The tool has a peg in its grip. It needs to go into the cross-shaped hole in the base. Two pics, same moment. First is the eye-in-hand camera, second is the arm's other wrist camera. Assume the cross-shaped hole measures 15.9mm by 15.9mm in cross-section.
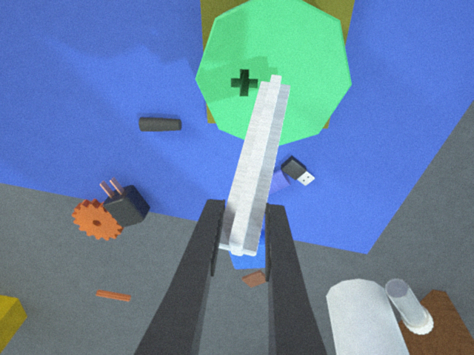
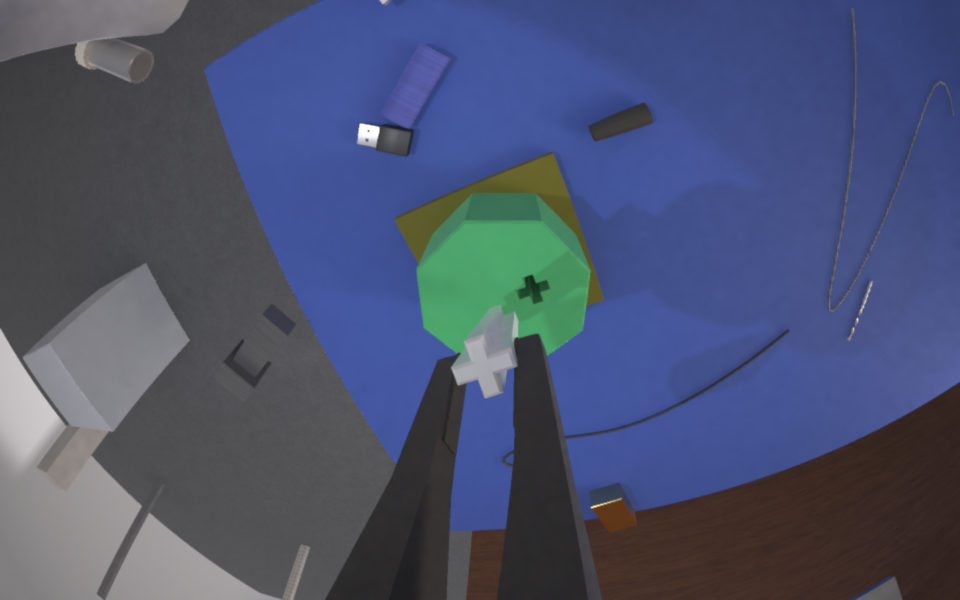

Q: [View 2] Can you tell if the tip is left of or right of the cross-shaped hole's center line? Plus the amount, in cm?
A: Left, 1.56 cm
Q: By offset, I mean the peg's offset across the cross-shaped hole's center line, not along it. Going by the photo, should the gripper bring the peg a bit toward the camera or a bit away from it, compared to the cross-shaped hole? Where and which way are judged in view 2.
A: A bit toward the camera, 9.0 mm.
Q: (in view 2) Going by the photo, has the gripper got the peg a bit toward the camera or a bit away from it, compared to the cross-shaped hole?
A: A bit away from the camera, 9.0 mm.
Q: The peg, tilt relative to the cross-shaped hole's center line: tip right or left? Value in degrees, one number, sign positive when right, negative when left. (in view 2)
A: 0
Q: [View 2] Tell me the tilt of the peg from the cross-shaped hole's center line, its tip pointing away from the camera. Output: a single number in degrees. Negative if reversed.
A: 27
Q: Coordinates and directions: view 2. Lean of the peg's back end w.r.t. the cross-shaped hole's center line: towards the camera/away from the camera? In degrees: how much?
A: Towards, 27 degrees
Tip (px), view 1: [275, 85]
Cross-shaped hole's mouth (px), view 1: [244, 83]
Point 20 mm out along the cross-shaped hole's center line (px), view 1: [241, 94]
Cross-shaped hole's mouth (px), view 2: [532, 289]
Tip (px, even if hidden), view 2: [500, 321]
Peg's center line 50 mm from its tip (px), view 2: [494, 340]
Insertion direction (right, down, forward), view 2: [0.07, -0.52, 0.85]
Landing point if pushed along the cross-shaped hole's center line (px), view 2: [501, 306]
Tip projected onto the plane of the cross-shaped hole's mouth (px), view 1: [275, 78]
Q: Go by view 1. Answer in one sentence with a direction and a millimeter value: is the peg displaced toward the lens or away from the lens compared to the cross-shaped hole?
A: It is displaced 4.0 mm toward the lens.
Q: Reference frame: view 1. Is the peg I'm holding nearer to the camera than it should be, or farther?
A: It's nearer than it should be.
